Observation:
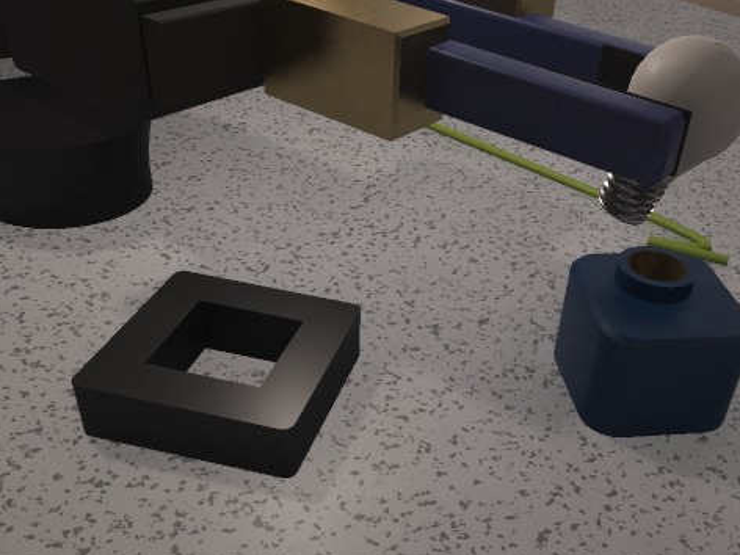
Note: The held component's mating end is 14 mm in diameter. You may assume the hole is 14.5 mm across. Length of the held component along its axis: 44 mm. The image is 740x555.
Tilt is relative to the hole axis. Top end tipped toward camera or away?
toward
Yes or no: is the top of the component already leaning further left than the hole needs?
no
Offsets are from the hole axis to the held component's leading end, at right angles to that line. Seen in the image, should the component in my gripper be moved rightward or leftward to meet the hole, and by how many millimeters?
Rightward, 11.7 mm
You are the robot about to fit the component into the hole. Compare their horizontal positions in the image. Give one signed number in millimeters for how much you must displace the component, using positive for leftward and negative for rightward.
-11.7 mm
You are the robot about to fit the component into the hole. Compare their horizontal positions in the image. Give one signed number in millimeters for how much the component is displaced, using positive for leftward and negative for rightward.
+11.7 mm
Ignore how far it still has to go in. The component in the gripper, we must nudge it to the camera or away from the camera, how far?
To the camera, 5.3 mm.
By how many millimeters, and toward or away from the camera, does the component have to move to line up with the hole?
5.3 mm toward the camera.
